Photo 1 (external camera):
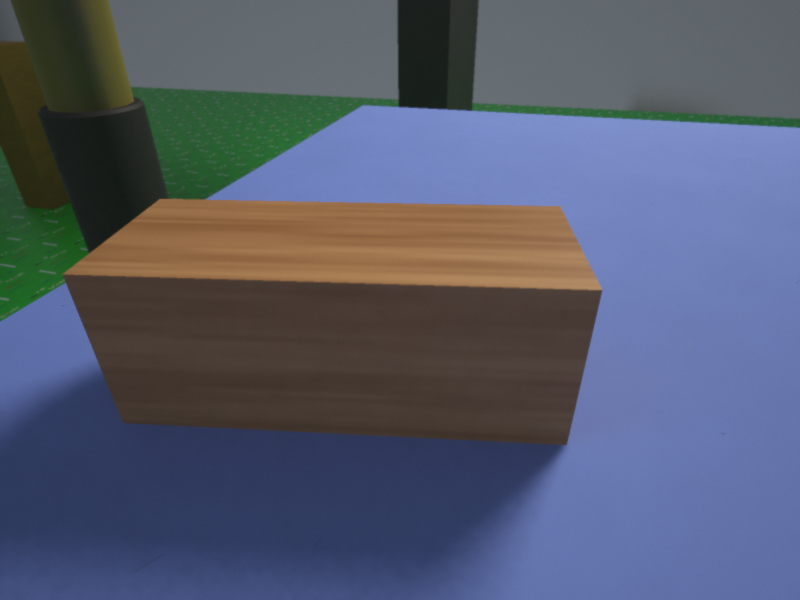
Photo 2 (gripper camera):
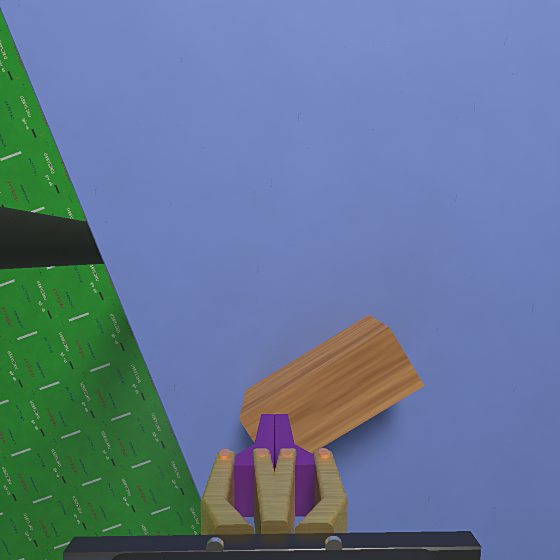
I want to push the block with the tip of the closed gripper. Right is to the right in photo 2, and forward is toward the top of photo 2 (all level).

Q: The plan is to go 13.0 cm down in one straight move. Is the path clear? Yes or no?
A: No
